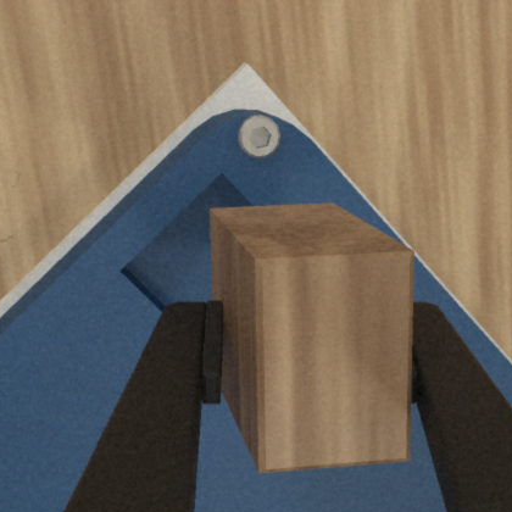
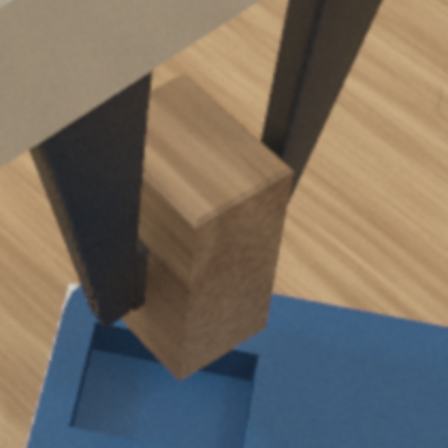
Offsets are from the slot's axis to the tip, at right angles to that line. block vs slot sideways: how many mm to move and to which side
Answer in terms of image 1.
3 mm, left

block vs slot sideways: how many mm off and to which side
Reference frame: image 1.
3 mm, right

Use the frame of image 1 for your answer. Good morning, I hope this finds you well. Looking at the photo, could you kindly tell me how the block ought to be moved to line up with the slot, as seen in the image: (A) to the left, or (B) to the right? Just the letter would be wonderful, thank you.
A

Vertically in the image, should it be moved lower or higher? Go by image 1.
Lower

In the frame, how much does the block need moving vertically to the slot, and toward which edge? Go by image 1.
4 mm, toward the bottom edge

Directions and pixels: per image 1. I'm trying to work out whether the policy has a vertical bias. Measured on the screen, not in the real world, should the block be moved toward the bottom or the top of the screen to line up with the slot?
Bottom

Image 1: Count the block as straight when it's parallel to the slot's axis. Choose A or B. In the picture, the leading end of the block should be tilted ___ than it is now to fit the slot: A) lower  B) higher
B

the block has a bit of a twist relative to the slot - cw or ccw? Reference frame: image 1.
cw
